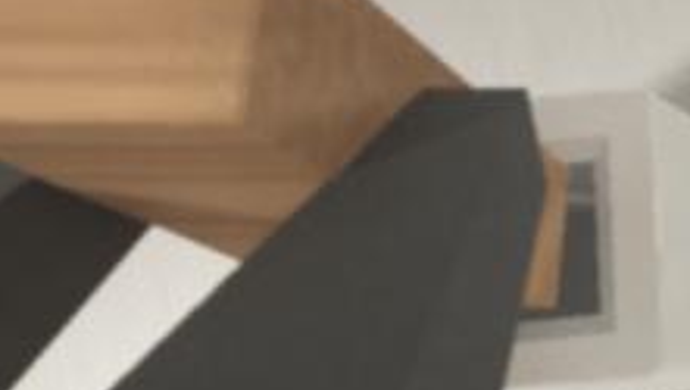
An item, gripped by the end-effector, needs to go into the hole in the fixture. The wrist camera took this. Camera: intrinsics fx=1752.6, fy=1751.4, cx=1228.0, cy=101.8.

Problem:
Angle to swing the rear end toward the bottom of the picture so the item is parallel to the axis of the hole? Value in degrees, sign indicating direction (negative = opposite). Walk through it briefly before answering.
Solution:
Tip at [459, 237]
50 mm back along its center line: [164, 58]
If it were straight, that would be at [120, 158]
The difference has a component of 108.7 px toward the top of the picture
At about 17.01 px/mm, that's 108.7 / 17.01 = 6.4 mm
Its rear end leans asin(6.4 / 50) = 7° that way, so its tip points toward the bottom of the picture
=> 7
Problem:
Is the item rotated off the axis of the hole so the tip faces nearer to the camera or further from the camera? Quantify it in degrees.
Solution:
0°
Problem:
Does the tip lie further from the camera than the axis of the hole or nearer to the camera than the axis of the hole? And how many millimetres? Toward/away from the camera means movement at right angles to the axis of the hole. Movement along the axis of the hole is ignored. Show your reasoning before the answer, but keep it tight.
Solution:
Tip at [459, 237], hole at [479, 245]
Gap along the axis ≈ 3.1 mm
Pushed straight in, it lands at [473, 240]
Its miss has a component of 7.6 px further from the camera
Scale that way ≈ 11.2 px/mm
Offset = 7.6 / 11.2 = 0.7 mm
=> Further, 0.7 mm
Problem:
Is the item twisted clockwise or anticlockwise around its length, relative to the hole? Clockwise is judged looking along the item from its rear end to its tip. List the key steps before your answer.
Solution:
Across its tip, its midline runs from [450, 307] to [467, 169]
Matched to the hole, that would run from [457, 307] to [460, 169]
So it's rolled about 6° clockwise
=> Clockwise
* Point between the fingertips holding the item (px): [312, 128]
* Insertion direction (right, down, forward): [-0.03, 0.17, 0.99]
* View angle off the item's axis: 23°
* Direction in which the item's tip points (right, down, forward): [-0.06, 0.29, 0.95]
